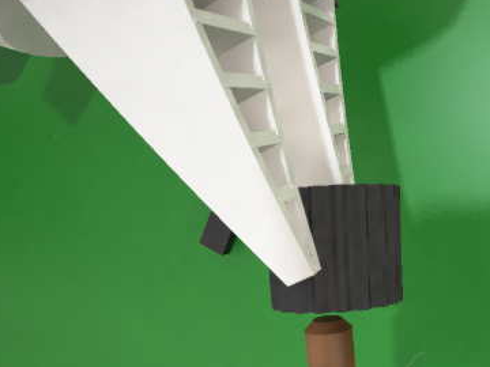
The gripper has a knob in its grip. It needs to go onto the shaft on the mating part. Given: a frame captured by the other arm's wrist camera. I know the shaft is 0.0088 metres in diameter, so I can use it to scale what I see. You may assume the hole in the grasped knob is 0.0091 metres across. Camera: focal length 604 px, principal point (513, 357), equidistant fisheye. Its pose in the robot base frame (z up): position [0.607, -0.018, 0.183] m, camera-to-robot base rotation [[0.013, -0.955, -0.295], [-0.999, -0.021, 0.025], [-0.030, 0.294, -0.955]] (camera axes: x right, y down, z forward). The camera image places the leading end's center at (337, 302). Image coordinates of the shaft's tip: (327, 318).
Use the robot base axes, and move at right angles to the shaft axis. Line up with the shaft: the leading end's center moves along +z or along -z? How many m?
0.0019 m -z
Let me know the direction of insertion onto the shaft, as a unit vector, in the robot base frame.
[-1.00, -0.01, -0.02]
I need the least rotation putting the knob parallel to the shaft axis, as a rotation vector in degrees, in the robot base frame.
[0, -5, 0]
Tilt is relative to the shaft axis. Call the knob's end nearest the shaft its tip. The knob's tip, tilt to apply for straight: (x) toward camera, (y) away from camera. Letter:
y
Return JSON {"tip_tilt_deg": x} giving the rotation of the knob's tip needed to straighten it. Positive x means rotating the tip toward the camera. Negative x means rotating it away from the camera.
{"tip_tilt_deg": -5}
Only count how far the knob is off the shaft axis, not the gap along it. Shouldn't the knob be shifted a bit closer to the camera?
No
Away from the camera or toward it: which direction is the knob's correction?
Away from the camera.
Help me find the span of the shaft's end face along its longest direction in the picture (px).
29
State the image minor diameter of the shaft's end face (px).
7
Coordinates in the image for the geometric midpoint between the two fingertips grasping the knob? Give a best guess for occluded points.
(329, 256)
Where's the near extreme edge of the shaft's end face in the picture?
(327, 322)
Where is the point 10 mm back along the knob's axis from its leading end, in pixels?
(334, 245)
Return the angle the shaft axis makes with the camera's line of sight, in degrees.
76
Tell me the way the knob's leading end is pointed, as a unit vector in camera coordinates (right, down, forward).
[0.01, 0.97, 0.23]
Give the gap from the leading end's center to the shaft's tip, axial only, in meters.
0.0034
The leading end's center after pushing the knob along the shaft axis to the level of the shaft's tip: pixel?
(338, 321)
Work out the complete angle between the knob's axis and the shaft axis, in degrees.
5
